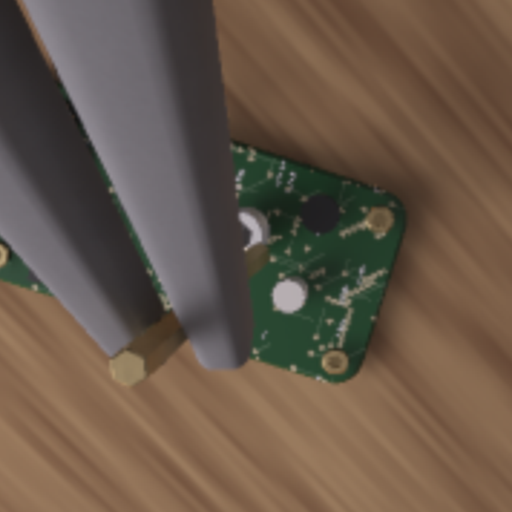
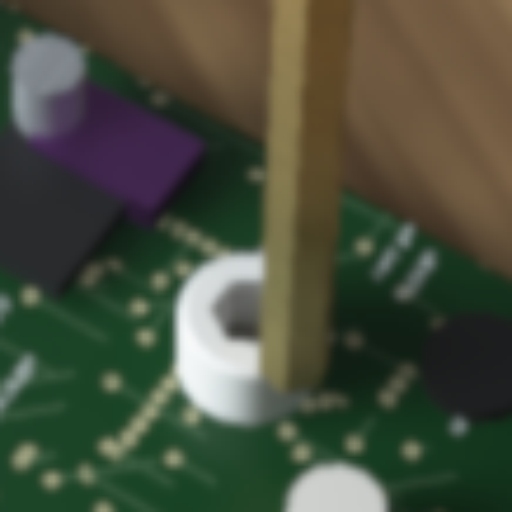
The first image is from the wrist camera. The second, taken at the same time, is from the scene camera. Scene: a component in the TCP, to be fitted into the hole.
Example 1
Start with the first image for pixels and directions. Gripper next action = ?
Turn the component 19 deg clockwise, as seen from its back end. Shift the component 4 mm left and 3 mm toward the top of the picture. Then slide it straight in.

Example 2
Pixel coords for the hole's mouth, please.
(238, 235)

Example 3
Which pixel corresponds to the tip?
(259, 253)

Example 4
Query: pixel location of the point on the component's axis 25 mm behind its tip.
(232, 277)

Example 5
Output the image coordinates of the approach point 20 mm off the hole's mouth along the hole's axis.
(215, 251)

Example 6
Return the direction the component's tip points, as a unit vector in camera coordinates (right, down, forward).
[0.00, -0.26, 0.97]

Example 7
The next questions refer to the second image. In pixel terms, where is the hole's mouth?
(250, 311)

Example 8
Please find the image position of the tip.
(293, 367)

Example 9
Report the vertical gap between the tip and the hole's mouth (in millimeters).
0 mm

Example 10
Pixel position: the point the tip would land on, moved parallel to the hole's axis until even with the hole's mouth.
(293, 368)

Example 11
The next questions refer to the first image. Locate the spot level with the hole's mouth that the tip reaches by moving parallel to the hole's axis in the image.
(259, 253)
